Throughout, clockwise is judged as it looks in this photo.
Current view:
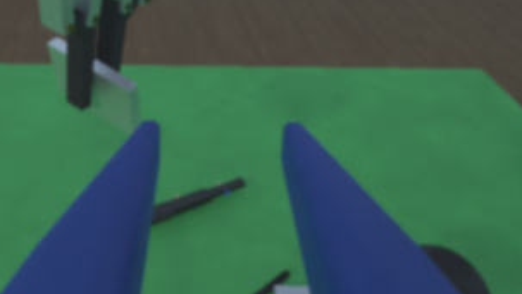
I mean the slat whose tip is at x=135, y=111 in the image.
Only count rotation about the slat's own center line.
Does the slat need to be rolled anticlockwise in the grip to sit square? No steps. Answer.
no

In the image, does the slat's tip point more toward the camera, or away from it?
toward
